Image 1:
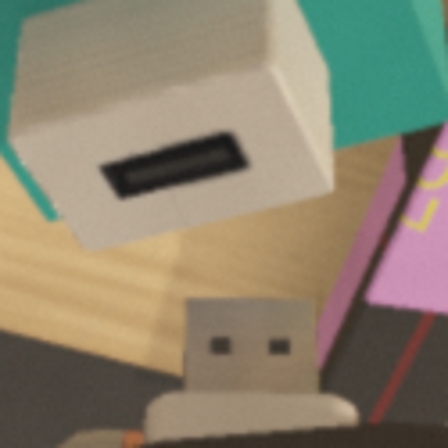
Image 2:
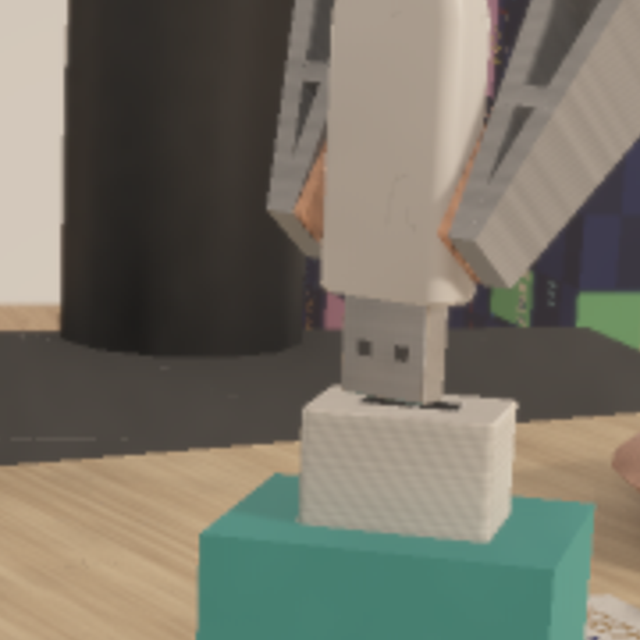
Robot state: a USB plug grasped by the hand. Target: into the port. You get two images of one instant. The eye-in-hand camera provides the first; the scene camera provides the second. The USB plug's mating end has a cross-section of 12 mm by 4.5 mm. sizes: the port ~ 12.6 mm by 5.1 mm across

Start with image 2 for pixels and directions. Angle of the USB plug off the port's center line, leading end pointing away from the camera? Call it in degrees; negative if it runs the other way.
0

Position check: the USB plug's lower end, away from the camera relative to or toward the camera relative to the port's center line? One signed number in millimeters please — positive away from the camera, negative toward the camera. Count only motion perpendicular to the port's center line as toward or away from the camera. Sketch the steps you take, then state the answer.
Image 2: leading end at [391, 396], port at [411, 403]
Image 1: leading end at [249, 311], port at [173, 166]
Let g be the gap along the axis, d the offset away from image 2's camera, and s the offset to the right in image 2
s ≈ -2.5 mm
In image 2 it looks 0.8 mm out along the axis: 0.98 g + 0.19 d = 0.8
In image 1 it looks 13.3 mm out along the axis: 0.74 g - 0.56 d - 0.39 s = 13.3
Solving: g = 4.0 mm, d = -16.7 mm
Answer: -16.7

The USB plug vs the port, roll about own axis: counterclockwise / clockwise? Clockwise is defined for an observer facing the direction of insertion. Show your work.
Across its leading end, its midline runs from [350, 388] to [433, 403]
Matched to the port, that would run from [342, 391] to [440, 400]
So it's rolled about 22° clockwise
Answer: Clockwise

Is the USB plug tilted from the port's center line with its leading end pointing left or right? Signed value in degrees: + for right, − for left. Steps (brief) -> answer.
Leading end at [391, 396]
30 mm back along its center line: [404, 139]
If it were straight, that would be at [404, 139]
The difference has a component of 0.0 px left
At about 8.63 px/mm, that's 0.0 / 8.63 = 0.0 mm
Its tail end leans asin(0.0 / 30) = 0° that way
Answer: 0

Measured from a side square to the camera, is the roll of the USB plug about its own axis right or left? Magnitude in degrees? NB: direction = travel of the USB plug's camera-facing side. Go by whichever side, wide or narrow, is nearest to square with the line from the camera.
Left, 34 deg
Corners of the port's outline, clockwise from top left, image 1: [96, 165], [230, 129], [250, 167], [119, 200]
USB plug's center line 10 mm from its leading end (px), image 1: [250, 400]
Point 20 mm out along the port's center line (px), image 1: [167, 351]
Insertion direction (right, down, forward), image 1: [0.01, -0.75, 0.66]
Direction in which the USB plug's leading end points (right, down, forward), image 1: [0.01, -0.75, 0.66]
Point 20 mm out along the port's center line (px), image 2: [419, 244]
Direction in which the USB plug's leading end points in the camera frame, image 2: [-0.04, 0.95, 0.31]
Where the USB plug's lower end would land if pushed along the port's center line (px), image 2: [389, 429]
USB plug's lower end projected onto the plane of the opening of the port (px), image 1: [248, 277]
